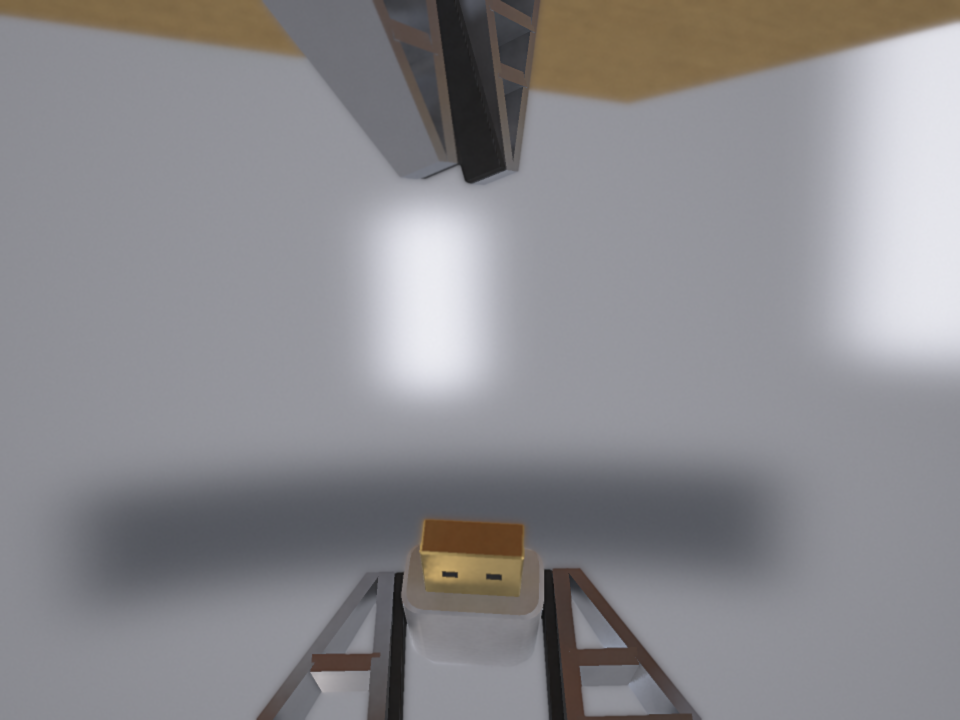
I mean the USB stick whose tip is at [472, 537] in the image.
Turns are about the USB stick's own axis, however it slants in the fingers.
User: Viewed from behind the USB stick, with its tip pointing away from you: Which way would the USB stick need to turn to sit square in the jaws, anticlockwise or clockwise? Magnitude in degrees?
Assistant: clockwise, 5°
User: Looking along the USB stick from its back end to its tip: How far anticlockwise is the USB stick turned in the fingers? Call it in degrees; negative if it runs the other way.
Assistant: 5
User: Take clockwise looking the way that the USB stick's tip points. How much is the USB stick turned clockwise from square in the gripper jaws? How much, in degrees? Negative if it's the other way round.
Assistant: -5
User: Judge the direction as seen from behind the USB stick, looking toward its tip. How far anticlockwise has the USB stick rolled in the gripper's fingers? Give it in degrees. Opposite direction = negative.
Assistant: 5
